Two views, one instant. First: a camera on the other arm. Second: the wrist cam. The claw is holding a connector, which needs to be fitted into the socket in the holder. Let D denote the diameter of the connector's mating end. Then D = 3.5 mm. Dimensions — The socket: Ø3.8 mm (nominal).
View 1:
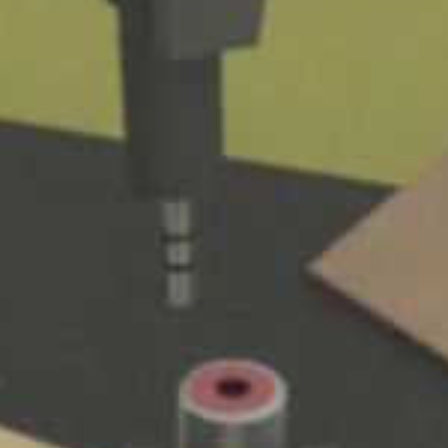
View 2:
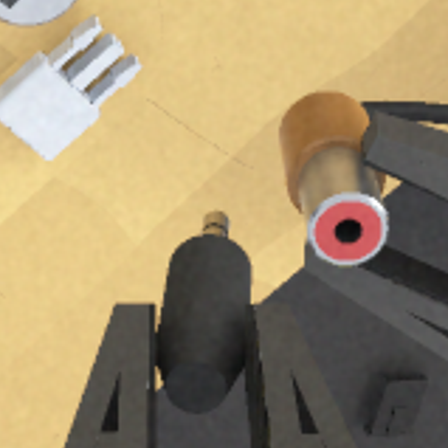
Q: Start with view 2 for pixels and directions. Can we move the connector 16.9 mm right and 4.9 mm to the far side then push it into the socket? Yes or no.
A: No. Tilt the connector's rear end 5 degrees right, pivoting on its tip. Then make that move, and guide it straight in.
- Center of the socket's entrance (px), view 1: [232, 387]
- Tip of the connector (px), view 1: [180, 300]
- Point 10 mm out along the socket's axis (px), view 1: [234, 304]
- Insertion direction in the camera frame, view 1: [0.00, 0.79, 0.61]
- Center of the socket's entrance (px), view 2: [348, 231]
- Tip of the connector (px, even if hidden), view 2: [216, 220]
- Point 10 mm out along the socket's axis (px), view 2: [357, 267]
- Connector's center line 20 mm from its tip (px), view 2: [207, 295]
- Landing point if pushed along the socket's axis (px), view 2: [216, 219]
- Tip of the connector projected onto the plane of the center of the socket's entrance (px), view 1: [180, 302]
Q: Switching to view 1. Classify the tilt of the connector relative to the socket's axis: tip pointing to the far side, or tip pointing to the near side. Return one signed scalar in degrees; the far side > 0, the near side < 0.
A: -5
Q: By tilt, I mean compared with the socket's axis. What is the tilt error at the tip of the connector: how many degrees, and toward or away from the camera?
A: 5° toward the camera
